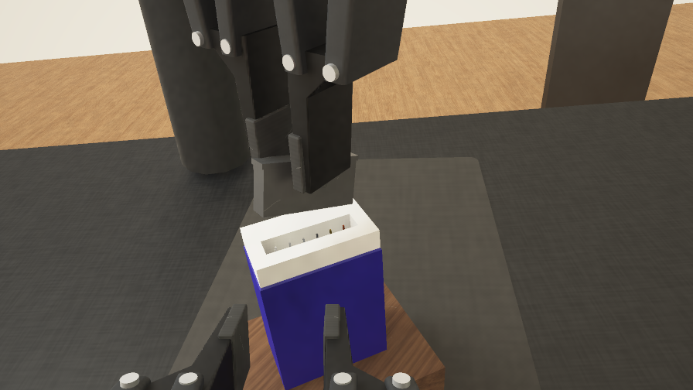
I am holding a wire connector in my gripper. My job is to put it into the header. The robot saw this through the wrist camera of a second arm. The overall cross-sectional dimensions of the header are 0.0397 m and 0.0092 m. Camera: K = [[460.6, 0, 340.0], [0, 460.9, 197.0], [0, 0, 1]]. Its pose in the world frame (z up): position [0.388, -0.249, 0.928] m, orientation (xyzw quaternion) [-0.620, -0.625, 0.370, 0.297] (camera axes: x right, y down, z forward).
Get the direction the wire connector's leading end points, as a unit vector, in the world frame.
[0.27, -0.13, -0.95]
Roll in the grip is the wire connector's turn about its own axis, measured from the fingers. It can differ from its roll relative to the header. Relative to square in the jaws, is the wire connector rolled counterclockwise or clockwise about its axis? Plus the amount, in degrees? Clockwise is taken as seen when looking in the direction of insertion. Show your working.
Across its leading end, its midline runs from [258, 214] to [346, 201]
Square in the fingers, that would run from [268, 219] to [336, 196]
So it's rolled about 18° clockwise
=> Clockwise, 18°
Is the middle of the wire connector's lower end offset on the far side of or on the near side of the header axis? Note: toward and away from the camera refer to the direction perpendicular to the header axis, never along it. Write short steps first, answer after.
Leading end at [305, 207], header at [309, 233]
Gap along the axis ≈ 16.2 mm
Pushed straight in, it lands at [310, 240]
Its miss has a component of 7.1 px to the near side
Scale that way ≈ 1.5 px/mm
Offset = 7.1 / 1.5 = 4.7 mm
=> Near side
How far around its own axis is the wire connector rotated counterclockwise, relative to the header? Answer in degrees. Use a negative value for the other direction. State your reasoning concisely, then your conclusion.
Across its leading end, its midline runs from [258, 214] to [346, 201]
Matched to the header, that would run from [254, 211] to [351, 204]
So it's rolled about 12° counterclockwise
=> 12
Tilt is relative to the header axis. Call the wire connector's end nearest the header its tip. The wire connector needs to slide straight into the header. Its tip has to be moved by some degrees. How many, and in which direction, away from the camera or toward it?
14 degrees, away from the camera.
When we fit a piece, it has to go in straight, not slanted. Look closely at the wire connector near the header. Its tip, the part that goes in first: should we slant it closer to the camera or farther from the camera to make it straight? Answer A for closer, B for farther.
B
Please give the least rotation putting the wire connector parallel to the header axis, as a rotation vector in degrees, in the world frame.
[8, 16, 0]
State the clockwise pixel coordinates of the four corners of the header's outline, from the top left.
[260, 241], [349, 213], [358, 225], [266, 254]
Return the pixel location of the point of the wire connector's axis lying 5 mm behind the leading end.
[305, 195]
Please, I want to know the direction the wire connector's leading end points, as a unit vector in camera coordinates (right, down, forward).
[-0.07, 0.95, 0.31]
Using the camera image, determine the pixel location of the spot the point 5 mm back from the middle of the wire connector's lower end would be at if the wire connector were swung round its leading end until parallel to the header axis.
[303, 196]
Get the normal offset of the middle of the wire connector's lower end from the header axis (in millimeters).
4.7 mm
